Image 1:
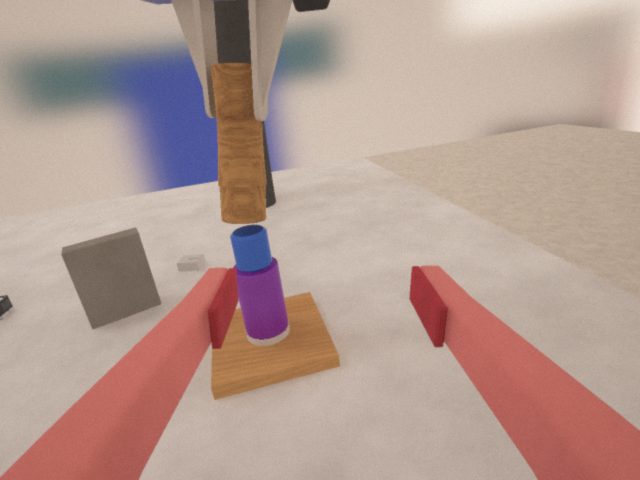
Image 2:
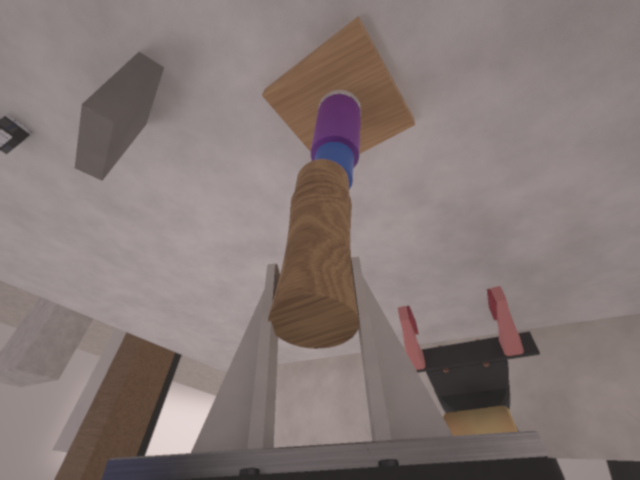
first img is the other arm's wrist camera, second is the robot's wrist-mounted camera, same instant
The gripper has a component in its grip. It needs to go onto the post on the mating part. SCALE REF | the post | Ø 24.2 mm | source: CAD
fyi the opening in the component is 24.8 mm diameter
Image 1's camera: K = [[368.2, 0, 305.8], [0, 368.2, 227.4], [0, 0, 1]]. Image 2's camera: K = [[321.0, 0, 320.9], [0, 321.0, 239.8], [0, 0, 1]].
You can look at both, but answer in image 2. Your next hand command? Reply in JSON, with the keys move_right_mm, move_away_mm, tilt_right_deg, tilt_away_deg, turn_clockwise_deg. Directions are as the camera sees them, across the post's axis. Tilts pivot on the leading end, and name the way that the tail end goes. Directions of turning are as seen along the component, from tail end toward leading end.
{"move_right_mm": 5.2, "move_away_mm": 4.5, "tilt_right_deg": -2, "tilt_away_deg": 11, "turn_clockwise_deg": 0}
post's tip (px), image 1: [247, 230]
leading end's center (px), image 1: [244, 219]
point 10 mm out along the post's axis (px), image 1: [245, 216]
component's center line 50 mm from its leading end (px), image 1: [240, 141]
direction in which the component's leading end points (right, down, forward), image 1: [0.01, 0.97, 0.23]
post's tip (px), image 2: [331, 183]
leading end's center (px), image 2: [322, 182]
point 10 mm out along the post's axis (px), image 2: [330, 195]
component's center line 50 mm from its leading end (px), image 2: [318, 241]
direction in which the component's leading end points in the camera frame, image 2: [0.04, -0.65, 0.75]
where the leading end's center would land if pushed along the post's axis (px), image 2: [323, 176]
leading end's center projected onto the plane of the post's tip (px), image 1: [245, 227]
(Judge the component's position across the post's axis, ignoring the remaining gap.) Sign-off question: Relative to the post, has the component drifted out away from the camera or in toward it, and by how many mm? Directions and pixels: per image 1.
Out away from the camera, 7 mm
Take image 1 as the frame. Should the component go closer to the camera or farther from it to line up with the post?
Closer
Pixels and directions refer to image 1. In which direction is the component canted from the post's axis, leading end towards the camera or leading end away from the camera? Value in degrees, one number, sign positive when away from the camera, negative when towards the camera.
-7
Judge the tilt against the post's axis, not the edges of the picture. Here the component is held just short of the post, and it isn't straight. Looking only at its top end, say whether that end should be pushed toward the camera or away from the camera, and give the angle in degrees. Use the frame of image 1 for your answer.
Toward the camera, 7°
